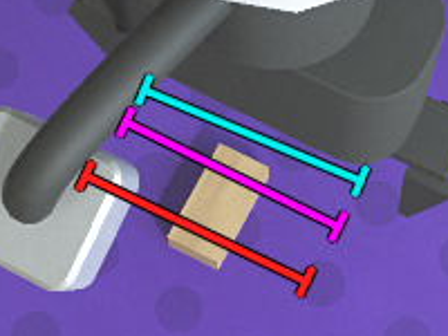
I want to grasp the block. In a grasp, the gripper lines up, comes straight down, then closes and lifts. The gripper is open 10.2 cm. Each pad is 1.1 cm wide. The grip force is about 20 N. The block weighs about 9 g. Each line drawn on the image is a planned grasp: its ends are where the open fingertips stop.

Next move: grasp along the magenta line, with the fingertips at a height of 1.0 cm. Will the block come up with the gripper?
Yes
